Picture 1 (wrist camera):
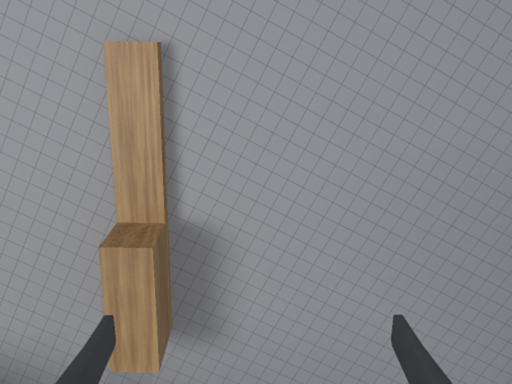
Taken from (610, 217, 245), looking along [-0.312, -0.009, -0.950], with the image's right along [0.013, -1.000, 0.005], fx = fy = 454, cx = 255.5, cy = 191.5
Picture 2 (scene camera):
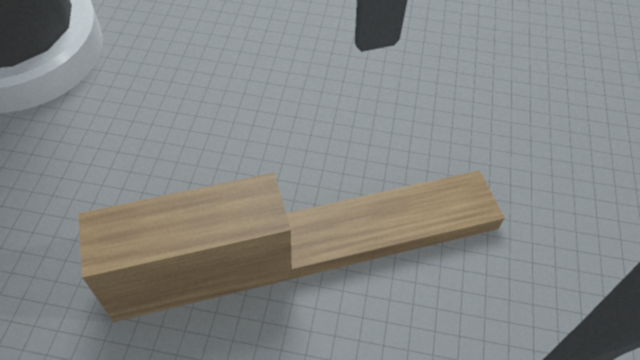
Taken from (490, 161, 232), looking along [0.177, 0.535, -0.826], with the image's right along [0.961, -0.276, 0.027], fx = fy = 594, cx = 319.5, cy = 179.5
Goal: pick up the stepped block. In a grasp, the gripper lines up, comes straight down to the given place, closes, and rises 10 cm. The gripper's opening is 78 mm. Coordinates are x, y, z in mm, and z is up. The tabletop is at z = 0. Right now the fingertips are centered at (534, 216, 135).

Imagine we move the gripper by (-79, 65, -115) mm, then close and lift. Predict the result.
It's held firmly, and lifts cleanly.
